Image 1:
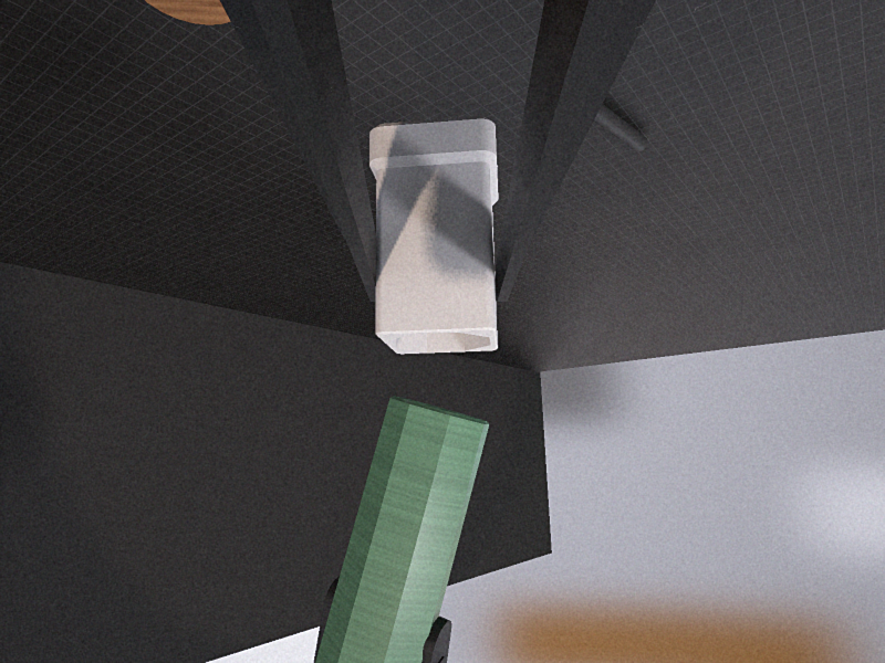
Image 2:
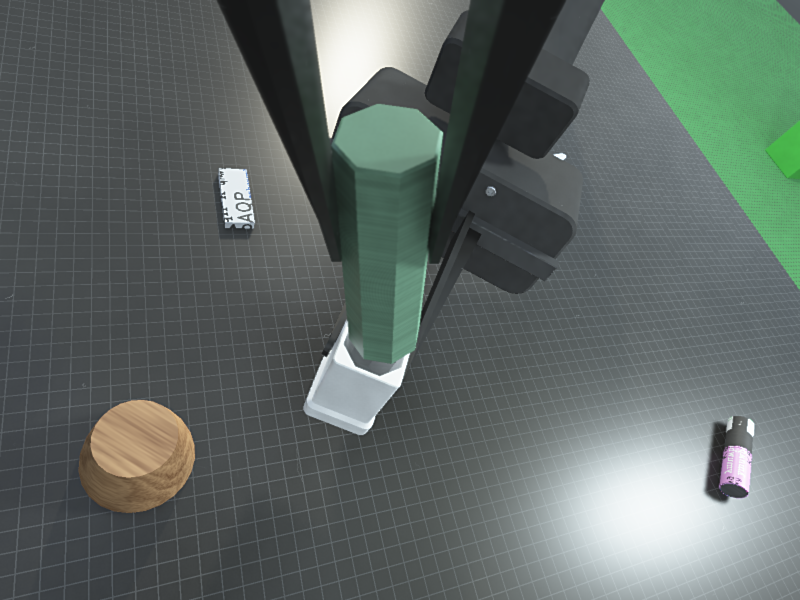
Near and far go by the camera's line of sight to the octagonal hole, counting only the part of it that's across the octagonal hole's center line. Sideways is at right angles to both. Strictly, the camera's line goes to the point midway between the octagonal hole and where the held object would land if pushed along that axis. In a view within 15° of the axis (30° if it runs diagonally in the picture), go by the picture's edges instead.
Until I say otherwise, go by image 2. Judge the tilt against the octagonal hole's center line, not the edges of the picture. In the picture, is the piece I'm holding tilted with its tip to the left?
No
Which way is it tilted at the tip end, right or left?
right
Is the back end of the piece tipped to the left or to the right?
left
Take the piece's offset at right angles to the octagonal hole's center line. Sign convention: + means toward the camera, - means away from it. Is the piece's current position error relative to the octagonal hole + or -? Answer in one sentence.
The error is +.
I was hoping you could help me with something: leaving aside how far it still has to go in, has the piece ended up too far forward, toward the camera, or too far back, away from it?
forward
